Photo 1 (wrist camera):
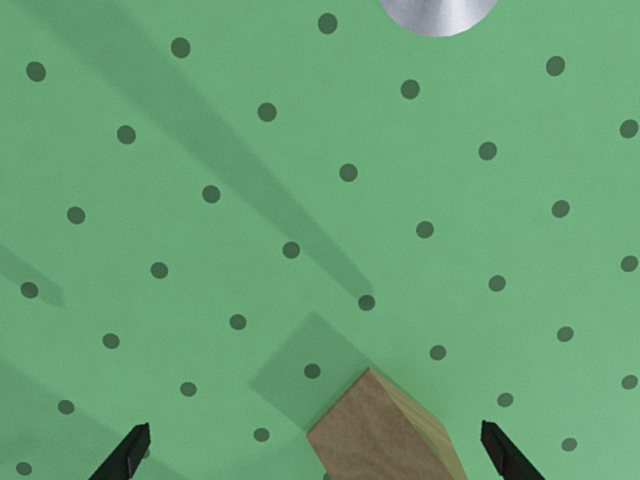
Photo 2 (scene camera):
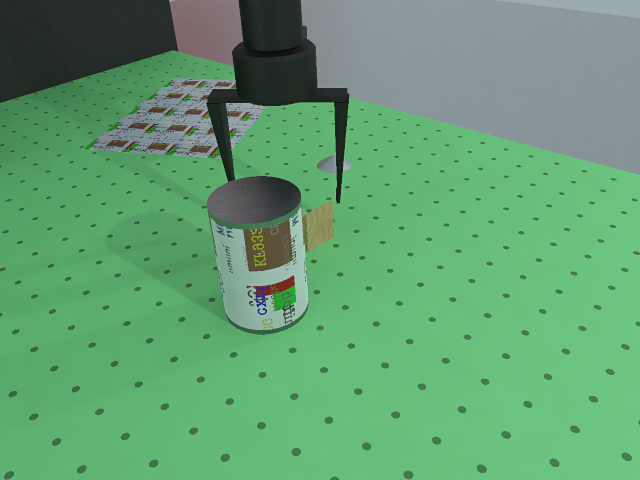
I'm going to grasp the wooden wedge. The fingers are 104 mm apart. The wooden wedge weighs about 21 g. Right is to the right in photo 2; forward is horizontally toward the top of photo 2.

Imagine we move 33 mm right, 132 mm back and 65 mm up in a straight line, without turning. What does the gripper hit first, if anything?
The can
